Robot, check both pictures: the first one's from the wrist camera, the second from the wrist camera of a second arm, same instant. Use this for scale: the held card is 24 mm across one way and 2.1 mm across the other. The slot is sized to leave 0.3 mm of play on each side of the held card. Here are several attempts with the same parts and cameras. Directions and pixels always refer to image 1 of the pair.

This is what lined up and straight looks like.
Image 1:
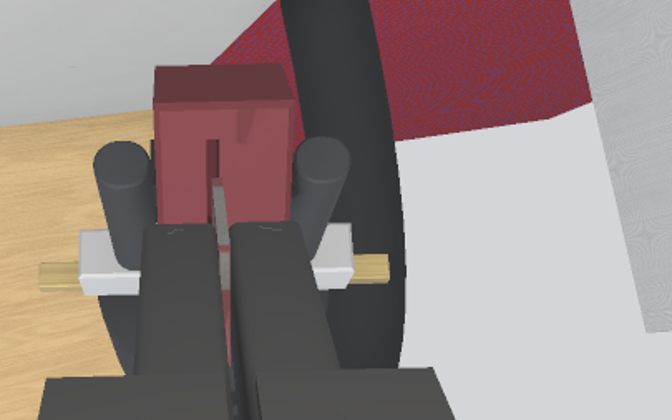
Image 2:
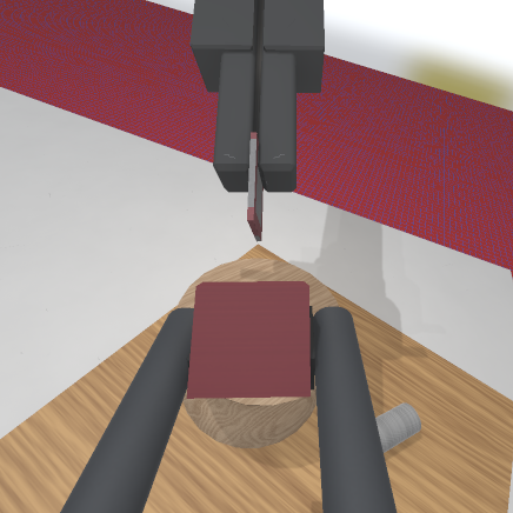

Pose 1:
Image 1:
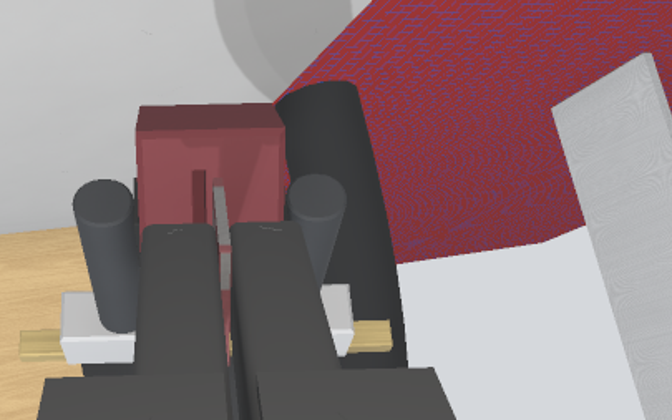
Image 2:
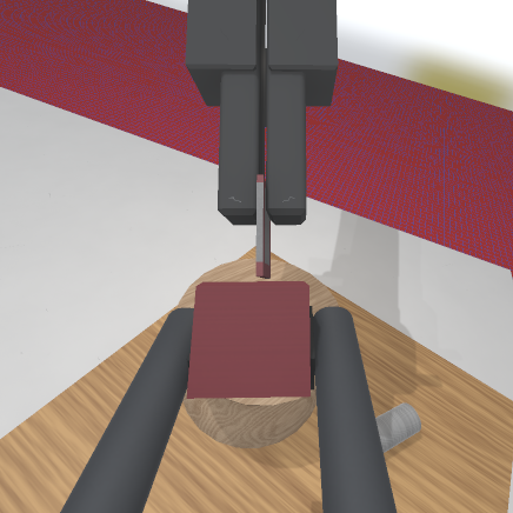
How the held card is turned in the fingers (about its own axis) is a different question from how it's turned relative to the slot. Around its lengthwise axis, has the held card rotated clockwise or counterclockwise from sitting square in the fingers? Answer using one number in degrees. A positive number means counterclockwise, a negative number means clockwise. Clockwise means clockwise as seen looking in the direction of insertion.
-1

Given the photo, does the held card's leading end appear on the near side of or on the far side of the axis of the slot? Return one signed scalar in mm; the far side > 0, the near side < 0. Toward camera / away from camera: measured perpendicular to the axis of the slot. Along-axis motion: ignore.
0

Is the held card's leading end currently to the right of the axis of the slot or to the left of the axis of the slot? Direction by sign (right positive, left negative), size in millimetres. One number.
3

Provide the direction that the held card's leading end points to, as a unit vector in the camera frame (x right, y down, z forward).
[-0.02, -0.51, 0.86]

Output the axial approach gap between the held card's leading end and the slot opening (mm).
4 mm
